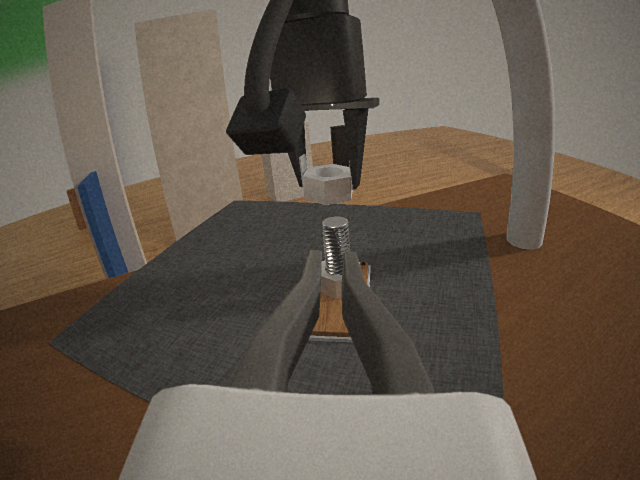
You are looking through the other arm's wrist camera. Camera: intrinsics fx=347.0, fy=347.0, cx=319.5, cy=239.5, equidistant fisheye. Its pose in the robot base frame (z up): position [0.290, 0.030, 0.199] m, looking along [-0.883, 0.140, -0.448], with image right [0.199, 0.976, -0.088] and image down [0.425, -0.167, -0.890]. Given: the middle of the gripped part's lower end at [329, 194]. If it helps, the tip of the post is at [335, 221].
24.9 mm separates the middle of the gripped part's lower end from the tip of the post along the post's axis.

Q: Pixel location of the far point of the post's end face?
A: [334, 216]
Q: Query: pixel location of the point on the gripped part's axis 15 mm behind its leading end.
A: [328, 178]
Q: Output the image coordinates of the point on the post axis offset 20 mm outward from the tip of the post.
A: [333, 200]
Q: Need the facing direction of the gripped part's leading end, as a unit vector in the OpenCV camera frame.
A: [0.05, 0.86, 0.50]
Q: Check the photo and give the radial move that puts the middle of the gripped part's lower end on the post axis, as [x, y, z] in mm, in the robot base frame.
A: [0.9, 2.9, 0.0]
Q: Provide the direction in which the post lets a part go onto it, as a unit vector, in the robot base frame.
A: [0.00, 0.00, -1.00]
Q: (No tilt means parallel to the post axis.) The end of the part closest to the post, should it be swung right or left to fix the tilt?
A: It should be swung right.
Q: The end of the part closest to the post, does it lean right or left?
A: It leans left.
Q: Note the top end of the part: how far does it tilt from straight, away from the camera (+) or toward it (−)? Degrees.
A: -3°
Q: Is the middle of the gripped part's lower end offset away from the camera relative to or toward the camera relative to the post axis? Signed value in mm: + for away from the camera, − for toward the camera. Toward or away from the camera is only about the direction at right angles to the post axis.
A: +0.3
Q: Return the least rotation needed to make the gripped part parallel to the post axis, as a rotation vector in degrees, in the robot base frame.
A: [1, -4, 0]
